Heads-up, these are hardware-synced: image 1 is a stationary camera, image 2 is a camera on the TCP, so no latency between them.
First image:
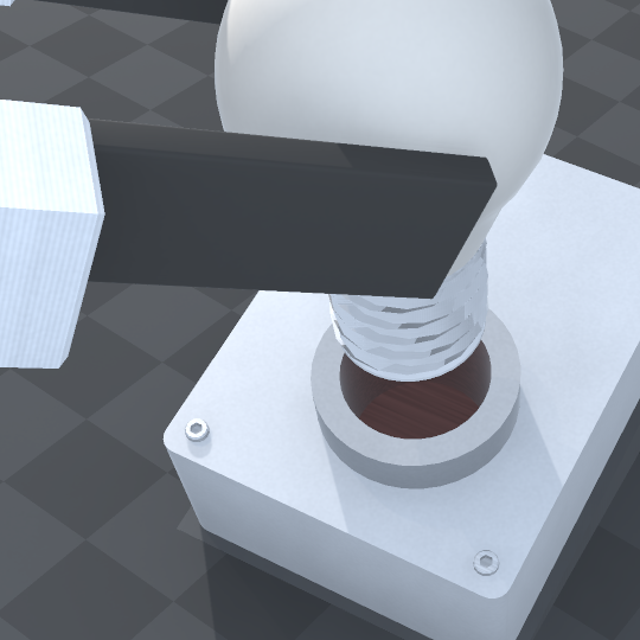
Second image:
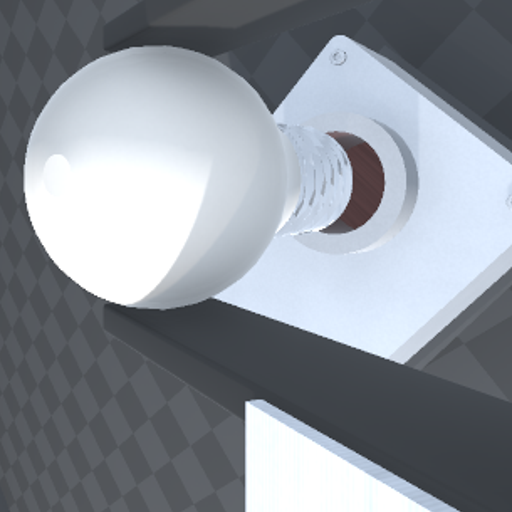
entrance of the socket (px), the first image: [415, 372]
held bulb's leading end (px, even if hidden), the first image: [410, 320]
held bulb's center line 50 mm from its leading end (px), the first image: [390, 102]
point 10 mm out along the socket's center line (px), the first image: [412, 341]
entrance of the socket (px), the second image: [333, 182]
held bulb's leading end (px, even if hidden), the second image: [303, 180]
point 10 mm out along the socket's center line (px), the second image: [315, 180]
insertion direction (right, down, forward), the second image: [0.66, 0.06, 0.75]
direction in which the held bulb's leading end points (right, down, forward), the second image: [0.67, 0.01, 0.74]
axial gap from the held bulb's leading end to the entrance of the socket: 16 mm
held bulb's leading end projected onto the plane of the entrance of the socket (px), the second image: [332, 183]
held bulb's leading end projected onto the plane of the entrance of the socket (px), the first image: [415, 370]

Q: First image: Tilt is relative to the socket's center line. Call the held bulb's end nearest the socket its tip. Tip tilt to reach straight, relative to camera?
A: 3° away from the camera.

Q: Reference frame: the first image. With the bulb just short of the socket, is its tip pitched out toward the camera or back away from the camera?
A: Out toward the camera
